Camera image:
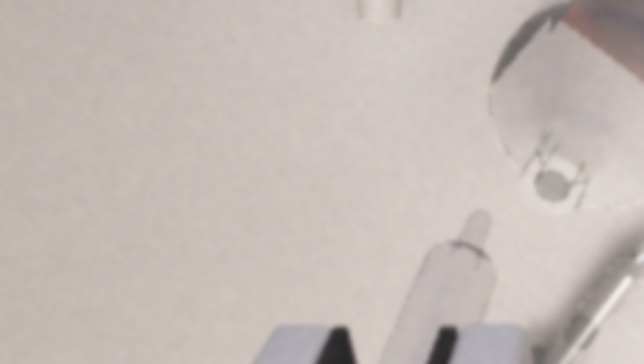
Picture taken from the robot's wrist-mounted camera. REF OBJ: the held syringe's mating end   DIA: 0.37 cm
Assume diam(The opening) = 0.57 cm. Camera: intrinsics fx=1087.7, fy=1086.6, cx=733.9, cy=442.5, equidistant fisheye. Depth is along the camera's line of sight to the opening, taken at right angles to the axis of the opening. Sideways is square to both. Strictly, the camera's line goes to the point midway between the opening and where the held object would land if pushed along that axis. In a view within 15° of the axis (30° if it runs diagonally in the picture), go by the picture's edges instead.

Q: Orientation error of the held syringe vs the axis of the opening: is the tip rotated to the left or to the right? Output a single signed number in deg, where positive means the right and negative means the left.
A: -6
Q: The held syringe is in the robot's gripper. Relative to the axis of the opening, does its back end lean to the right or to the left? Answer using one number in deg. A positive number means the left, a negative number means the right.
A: -6
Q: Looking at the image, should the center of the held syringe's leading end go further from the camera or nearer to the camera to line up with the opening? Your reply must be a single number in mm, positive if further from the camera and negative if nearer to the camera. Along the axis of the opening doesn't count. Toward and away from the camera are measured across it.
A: 8.6
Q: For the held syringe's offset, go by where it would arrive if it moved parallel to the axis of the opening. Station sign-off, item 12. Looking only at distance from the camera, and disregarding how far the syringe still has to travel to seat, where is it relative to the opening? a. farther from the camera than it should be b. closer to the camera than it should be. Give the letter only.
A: b
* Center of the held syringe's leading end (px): (480, 219)
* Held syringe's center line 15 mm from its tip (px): (454, 284)
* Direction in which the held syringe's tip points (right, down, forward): [0.01, -0.67, 0.75]
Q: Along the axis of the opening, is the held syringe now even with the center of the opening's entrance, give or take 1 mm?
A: No
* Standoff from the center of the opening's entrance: 29.8 mm
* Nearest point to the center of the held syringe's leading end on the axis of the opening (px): (494, 289)
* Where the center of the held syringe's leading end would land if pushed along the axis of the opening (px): (542, 123)
